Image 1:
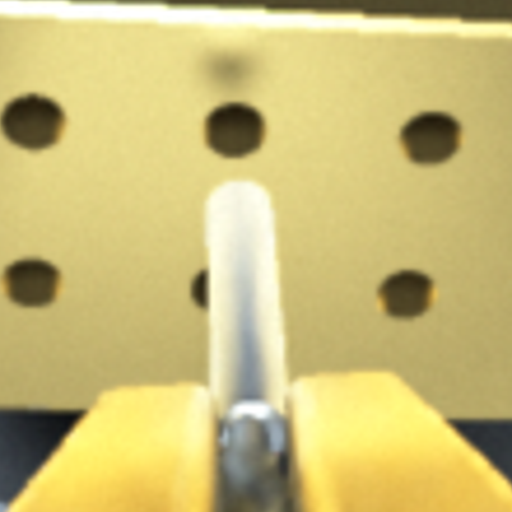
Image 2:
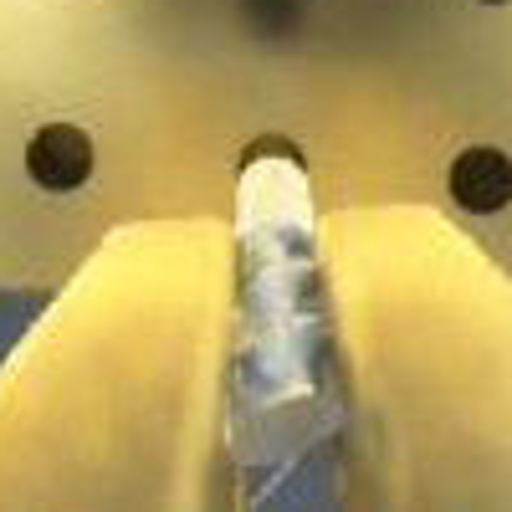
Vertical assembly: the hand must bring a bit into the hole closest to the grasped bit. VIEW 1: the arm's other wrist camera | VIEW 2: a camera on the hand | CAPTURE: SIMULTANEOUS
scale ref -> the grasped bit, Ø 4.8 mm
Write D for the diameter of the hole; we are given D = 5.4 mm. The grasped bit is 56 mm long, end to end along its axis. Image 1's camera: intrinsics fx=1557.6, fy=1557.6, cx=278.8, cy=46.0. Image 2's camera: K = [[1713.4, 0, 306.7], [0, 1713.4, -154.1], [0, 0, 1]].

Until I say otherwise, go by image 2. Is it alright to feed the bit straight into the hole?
Yes. It's lined up and straight, so guide it straight in.
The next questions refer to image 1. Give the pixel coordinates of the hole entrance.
(234, 130)
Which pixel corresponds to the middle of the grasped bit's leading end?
(238, 203)
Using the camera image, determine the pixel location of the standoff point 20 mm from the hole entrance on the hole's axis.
(243, 282)
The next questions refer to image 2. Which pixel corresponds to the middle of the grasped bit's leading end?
(273, 190)
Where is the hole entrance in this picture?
(271, 168)
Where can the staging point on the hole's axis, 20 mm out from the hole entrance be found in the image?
(274, 215)
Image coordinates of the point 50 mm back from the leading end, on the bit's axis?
(284, 386)
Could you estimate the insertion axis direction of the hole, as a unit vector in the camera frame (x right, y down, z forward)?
[-0.03, 0.04, 1.00]
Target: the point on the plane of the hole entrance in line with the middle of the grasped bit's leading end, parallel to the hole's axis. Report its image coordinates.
(271, 168)
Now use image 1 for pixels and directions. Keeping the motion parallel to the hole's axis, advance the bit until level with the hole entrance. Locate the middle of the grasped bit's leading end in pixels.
(234, 130)
